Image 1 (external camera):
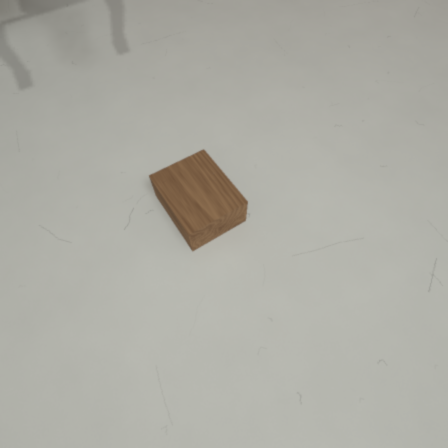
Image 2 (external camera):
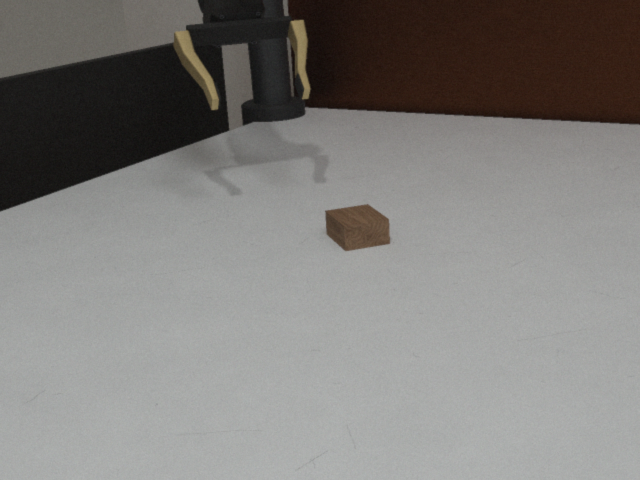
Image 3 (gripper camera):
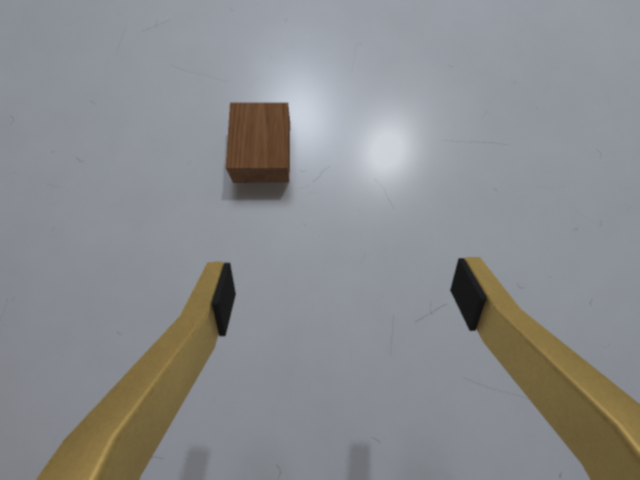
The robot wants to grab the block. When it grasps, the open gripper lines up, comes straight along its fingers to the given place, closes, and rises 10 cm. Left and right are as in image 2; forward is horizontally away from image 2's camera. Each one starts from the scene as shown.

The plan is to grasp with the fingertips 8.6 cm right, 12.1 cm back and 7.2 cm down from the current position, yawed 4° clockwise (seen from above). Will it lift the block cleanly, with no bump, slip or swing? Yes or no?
No

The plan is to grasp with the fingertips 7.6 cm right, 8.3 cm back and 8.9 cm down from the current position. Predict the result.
It's held firmly, and lifts cleanly.

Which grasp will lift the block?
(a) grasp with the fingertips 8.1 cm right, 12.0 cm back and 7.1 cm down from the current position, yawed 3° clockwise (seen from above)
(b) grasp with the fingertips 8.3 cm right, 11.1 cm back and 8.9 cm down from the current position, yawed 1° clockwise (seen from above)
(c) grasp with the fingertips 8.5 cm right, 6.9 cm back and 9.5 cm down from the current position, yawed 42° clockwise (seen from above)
(b)

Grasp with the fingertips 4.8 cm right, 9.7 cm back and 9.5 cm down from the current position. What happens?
A finger hits the block on the way in.

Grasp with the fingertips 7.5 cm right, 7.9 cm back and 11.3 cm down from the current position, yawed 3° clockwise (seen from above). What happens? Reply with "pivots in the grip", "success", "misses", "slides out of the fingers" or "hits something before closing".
hits something before closing

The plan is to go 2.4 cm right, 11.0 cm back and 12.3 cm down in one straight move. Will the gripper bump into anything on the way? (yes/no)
yes

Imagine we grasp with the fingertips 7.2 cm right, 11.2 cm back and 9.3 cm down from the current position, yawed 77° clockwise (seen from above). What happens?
A finger hits the block on the way in.

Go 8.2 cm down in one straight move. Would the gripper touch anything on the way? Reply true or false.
false
